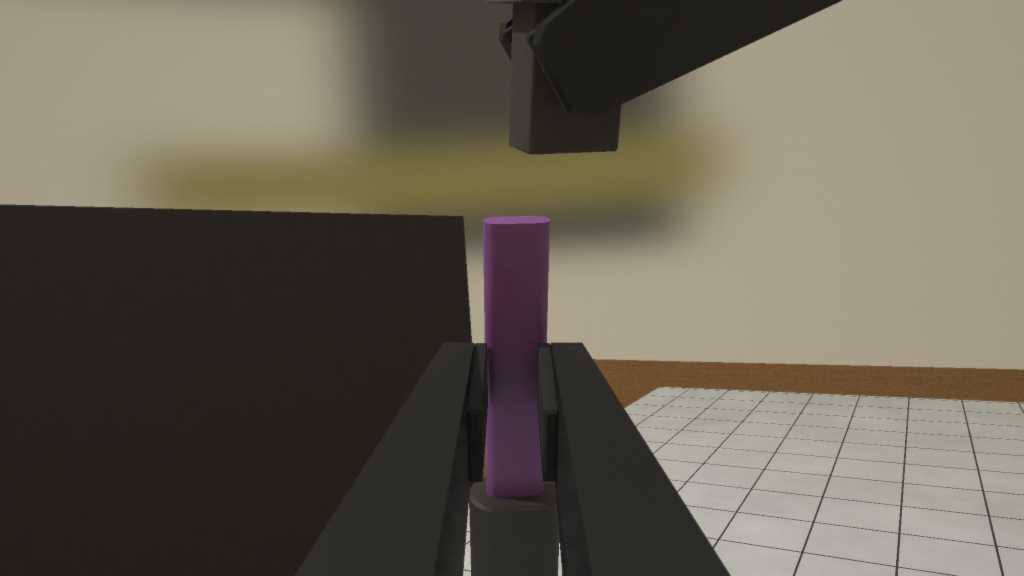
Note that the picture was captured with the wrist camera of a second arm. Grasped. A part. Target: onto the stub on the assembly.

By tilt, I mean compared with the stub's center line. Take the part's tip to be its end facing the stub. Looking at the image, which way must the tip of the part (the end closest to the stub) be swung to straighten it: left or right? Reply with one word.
right

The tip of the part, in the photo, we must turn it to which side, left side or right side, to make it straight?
right

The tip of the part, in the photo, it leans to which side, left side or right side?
left

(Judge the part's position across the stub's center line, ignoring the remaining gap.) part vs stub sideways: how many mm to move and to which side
7.1 mm, left

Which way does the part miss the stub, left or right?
right

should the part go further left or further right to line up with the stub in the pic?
further left

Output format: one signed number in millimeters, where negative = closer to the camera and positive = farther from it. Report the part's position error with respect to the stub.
1.0

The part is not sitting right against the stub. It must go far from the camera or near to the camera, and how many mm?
Near to the camera, by 1.0 mm.

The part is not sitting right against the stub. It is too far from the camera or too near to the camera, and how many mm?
Too far from the camera, by 1.0 mm.
